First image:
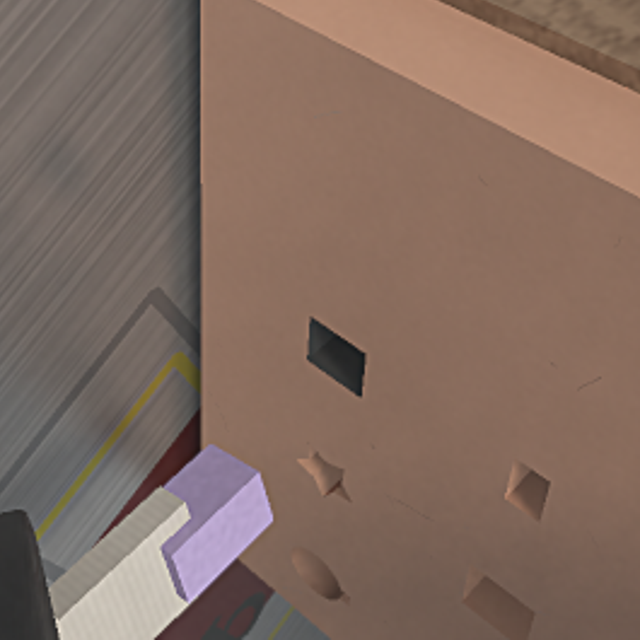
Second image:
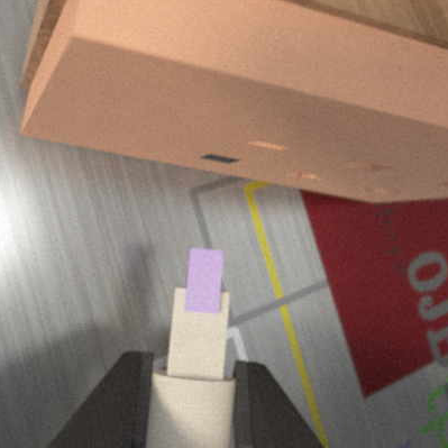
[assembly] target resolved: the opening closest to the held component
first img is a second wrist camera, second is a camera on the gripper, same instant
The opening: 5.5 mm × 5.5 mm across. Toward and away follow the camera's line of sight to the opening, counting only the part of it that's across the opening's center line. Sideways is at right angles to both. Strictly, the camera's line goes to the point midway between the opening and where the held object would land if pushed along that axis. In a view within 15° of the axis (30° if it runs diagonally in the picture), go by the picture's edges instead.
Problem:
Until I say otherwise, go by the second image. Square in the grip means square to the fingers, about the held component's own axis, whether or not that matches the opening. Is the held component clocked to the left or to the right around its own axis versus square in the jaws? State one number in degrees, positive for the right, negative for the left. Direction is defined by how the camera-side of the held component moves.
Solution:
0

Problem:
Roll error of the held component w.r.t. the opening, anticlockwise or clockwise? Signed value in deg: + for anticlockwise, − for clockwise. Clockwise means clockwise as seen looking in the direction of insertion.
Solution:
16

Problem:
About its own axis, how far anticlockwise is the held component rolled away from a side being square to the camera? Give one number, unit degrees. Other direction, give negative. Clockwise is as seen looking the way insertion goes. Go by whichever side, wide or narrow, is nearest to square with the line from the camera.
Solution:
-5

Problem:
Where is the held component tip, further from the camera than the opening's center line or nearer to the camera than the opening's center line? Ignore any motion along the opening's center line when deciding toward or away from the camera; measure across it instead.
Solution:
Nearer

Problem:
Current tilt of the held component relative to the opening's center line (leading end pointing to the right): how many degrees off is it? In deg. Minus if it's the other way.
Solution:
-2

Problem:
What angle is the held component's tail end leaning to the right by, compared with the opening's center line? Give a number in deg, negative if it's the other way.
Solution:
2

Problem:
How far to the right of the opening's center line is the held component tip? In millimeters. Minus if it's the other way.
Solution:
-0.3

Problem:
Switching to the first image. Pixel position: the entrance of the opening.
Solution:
[335, 357]

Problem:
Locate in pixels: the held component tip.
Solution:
[242, 480]

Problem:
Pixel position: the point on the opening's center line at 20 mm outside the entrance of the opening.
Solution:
[159, 515]

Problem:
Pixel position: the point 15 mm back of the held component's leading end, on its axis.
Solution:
[91, 624]

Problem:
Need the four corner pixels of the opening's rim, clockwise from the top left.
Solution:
[310, 315], [366, 354], [361, 398], [306, 360]

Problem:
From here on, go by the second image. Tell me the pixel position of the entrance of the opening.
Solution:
[219, 158]

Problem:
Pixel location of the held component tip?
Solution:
[205, 249]

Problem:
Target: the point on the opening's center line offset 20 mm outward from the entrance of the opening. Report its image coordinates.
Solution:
[203, 287]

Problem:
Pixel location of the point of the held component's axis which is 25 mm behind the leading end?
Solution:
[189, 430]

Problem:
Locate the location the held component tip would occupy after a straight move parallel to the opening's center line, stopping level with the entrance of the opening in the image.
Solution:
[218, 155]

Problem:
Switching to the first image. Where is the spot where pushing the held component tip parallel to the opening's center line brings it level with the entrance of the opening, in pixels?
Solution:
[367, 365]

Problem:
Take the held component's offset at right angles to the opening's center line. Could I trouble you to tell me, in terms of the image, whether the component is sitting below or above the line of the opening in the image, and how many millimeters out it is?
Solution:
Below, 2.1 mm
